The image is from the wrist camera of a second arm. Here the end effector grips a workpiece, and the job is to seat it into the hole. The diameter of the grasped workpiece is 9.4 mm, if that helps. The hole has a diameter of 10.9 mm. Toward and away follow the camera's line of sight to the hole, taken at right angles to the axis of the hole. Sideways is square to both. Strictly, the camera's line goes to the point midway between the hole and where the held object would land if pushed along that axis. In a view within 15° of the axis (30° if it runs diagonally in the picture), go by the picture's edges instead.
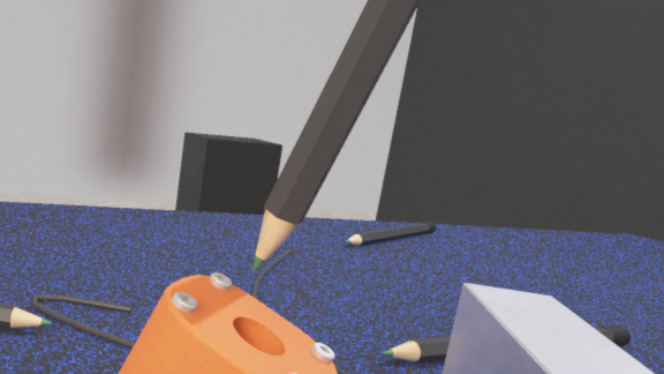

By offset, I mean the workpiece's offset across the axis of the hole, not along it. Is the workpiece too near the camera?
No

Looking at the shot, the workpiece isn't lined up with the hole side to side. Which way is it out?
Left

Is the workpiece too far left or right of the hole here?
left

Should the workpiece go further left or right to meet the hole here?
right

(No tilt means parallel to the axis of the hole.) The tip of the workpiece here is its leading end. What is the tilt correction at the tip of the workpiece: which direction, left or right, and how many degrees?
Left, 4°
